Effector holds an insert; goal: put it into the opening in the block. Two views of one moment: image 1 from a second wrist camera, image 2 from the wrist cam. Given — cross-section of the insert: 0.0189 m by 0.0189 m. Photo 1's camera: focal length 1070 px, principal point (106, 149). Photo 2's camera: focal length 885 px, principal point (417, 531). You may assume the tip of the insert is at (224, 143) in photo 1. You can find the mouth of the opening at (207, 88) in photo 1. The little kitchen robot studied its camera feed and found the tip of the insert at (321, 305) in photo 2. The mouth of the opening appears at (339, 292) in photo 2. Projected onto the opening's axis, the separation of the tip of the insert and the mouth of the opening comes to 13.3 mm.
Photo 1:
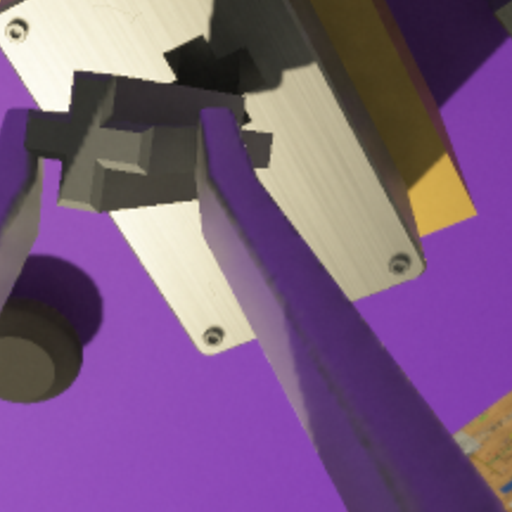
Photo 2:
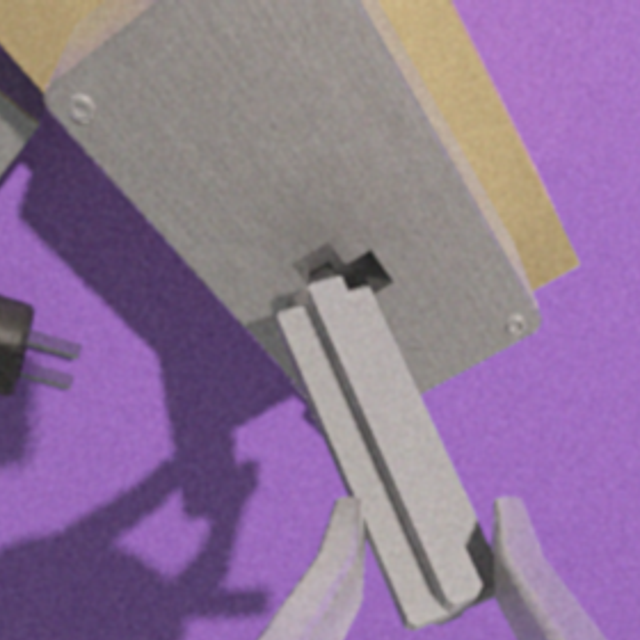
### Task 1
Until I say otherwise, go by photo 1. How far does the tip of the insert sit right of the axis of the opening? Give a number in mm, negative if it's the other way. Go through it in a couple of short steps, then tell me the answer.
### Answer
Tip at (224, 143), opening at (207, 88)
Gap along the axis ≈ 13.3 mm
Pushed straight in, it lands at (226, 113)
Its miss has a component of 19.6 px right
Scale that way ≈ 4.99 px/mm
Offset = 19.6 / 4.99 = 3.9 mm
Final answer: 3.9
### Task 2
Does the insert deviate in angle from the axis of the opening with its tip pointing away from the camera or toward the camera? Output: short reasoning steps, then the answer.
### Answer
Tip at (224, 143)
50 mm back along its center line: (126, 141)
If it were straight, that would be at (219, 297)
The difference has a component of 123.3 px toward the camera
At about 5.71 px/mm, that's 123.3 / 5.71 = 21.6 mm
Its rear end leans asin(21.6 / 50) = 26° that way, so its tip points away from the camera
Final answer: Away
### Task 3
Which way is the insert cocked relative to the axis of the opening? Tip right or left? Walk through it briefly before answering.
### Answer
Tip at (224, 143)
50 mm back along its center line: (126, 141)
If it were straight, that would be at (219, 297)
The difference has a component of 100.3 px left
At about 6.7 px/mm, that's 100.3 / 6.7 = 15.0 mm
Its rear end leans asin(15.0 / 50) = 17° that way, so its tip points right
Final answer: Right
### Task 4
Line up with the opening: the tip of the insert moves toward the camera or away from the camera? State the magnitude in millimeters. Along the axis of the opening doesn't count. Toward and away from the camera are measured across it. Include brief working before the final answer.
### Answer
Photo 1: tip at (224, 143), opening at (207, 88)
Photo 2: tip at (321, 305), opening at (339, 292)
Let g be the gap along the axis, d the offset away from photo 1's camera, and s the offset to the right in photo 1
s ≈ 3.9 mm
In photo 1 it looks 10.4 mm out along the axis: 0.42 g + 0.91 d - 0.02 s = 10.4
In photo 2 it looks 2.2 mm out along the axis: 0.52 g - 0.85 d - 0.02 s = 2.2
Solving: g = 13.2 mm, d = 5.4 mm
Final answer: 5.4 mm toward
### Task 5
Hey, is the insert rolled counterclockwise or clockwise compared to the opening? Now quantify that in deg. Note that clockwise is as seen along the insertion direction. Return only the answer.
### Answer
31 deg clockwise
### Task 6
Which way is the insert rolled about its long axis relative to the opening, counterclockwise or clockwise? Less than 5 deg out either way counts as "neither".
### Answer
Clockwise
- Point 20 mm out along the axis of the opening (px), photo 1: (204, 133)
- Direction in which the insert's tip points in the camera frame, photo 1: [0.39, 0.00, 0.92]
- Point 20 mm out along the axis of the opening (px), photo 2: (345, 347)
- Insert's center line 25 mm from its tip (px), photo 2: (370, 414)
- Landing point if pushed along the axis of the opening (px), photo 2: (318, 269)
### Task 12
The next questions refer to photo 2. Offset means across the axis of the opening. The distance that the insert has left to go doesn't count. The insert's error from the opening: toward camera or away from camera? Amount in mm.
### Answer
Toward camera, 5.5 mm.
